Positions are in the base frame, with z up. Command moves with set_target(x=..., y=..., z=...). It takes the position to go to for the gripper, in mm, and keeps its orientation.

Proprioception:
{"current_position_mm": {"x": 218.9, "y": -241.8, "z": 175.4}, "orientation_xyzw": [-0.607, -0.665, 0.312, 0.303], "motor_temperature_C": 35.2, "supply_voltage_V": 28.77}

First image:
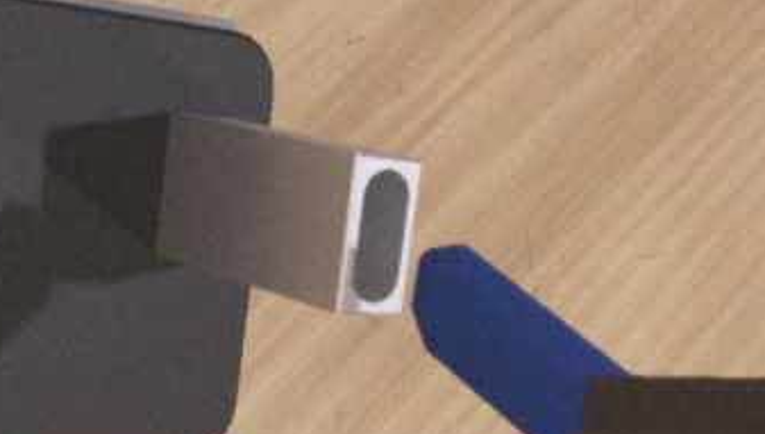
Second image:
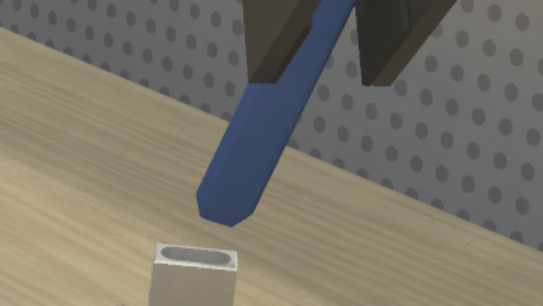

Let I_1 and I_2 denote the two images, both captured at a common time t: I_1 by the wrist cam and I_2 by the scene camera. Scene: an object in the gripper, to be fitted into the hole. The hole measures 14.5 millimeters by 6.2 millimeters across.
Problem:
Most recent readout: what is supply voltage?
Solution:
28.77 V
